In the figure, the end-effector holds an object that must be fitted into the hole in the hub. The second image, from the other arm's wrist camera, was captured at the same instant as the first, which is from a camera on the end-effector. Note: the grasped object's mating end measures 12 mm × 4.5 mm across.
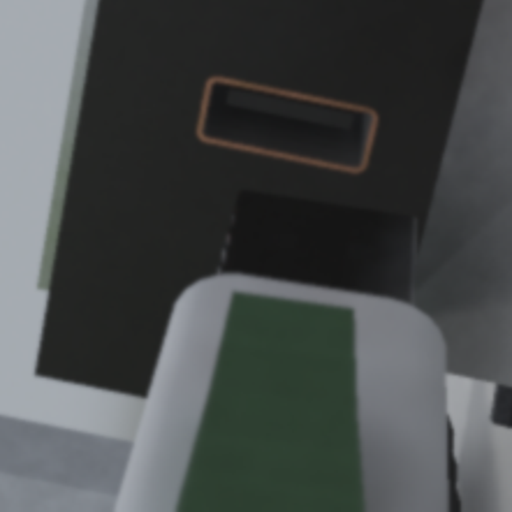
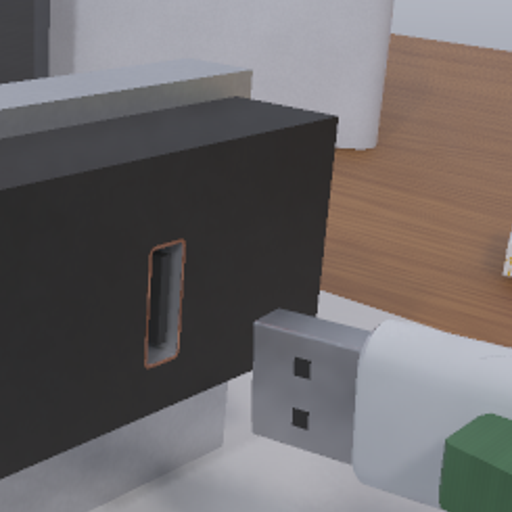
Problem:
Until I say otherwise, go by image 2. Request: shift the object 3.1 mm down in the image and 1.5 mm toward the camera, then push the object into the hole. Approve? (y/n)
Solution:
No. That move goes the wrong way. Swing the object's rear end 3° down in the image, pivoting on its tip. Turn it 4° clockwise, as seen from its rear end. Shift the object 3.1 mm up in the image and 1.5 mm toward the camera. Then guide it straight in.
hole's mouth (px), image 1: x=287, y=124
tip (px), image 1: x=323, y=231
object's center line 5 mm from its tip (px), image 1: x=317, y=271
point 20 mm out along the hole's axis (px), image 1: x=263, y=284
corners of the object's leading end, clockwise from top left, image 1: x=238, y=187, x=417, y=215, x=407, y=274, x=231, y=246
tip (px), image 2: x=263, y=371
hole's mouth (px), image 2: x=164, y=304
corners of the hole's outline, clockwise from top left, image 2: x=151, y=250, x=183, y=241, x=176, y=354, x=146, y=366
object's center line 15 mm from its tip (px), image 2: x=401, y=410
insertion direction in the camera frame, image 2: [-0.75, -0.32, 0.58]
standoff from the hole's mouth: 12.9 mm
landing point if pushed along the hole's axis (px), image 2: x=163, y=335
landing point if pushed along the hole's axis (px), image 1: x=332, y=133
